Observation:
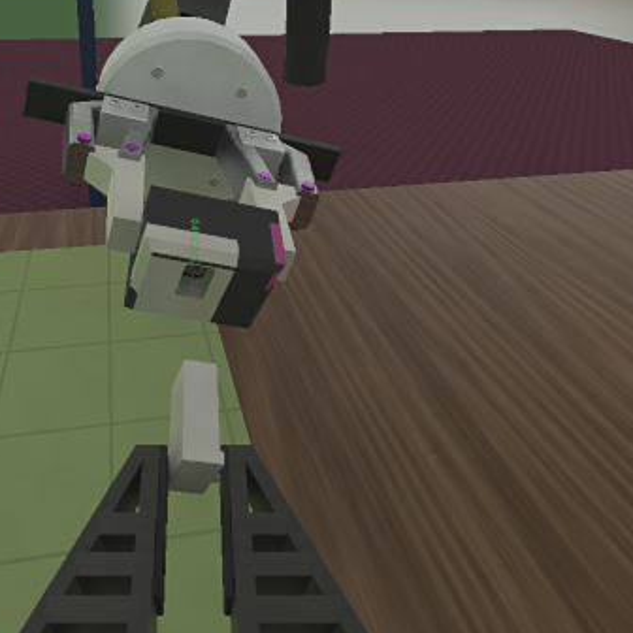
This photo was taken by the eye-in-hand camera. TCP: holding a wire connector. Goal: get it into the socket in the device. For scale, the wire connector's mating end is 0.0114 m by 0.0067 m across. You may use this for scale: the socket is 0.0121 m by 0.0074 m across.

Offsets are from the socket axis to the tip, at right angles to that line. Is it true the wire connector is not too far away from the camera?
Yes
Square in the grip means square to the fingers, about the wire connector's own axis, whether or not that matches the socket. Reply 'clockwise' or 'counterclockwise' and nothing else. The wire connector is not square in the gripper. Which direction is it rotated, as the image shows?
clockwise
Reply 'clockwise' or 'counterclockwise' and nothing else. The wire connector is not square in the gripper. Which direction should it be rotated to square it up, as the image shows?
counterclockwise
